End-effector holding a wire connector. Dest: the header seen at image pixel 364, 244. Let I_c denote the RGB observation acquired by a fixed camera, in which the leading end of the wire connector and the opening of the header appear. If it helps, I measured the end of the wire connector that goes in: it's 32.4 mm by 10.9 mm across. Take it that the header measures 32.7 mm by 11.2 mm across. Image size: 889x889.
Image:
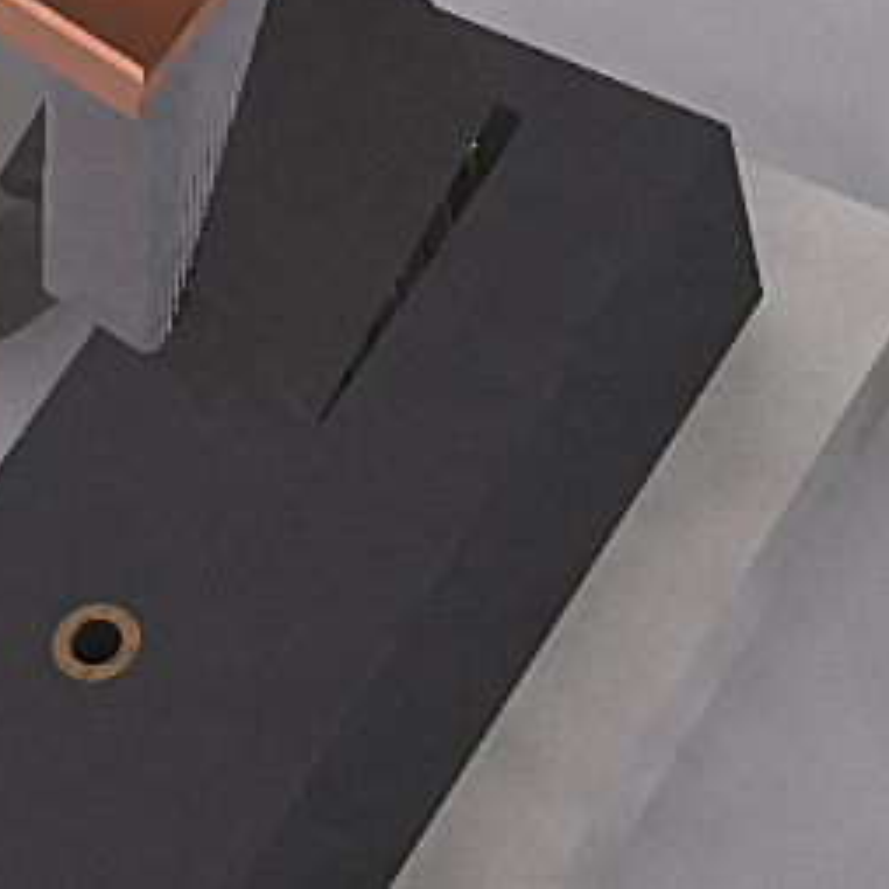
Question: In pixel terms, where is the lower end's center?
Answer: [352, 257]
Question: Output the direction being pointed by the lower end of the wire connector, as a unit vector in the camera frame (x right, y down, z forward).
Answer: [0.33, 0.66, 0.68]
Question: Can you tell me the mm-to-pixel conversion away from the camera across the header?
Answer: 10.3
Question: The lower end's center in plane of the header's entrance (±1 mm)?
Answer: No
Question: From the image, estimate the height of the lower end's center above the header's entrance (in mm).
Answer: 30.6 mm
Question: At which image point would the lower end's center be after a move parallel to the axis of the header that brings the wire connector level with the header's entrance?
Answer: [413, 464]
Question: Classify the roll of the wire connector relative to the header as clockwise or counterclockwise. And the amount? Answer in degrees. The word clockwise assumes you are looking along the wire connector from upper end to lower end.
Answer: Counterclockwise, 6°
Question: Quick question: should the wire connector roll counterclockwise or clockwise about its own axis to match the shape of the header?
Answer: Clockwise
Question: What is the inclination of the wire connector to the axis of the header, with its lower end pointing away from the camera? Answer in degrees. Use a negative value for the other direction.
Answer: -15
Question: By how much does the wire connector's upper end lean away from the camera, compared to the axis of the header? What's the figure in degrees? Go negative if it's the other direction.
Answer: 15
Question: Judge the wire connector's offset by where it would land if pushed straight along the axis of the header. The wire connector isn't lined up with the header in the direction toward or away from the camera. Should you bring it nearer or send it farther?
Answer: Farther
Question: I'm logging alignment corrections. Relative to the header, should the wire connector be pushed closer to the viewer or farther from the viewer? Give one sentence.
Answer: It should be pushed farther from the viewer.
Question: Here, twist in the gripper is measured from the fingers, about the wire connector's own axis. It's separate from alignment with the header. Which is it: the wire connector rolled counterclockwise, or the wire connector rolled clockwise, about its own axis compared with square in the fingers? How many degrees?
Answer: Counterclockwise, 7°
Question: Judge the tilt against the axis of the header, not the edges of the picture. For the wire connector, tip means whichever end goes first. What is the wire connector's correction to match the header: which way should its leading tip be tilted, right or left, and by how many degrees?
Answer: Left, 15 degrees
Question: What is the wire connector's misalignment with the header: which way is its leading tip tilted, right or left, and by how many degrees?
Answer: Right, 15 degrees
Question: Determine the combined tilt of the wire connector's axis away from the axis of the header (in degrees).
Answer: 21°
